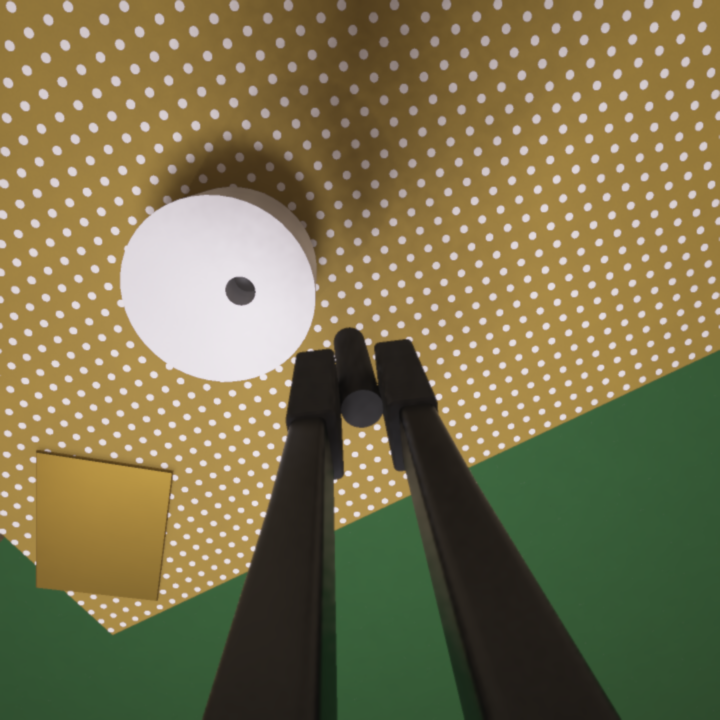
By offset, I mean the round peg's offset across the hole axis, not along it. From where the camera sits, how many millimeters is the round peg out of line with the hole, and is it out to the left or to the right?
40.9 mm, to the right
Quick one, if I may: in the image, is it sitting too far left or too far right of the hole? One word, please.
right
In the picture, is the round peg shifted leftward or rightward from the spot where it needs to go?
It's shifted rightward.
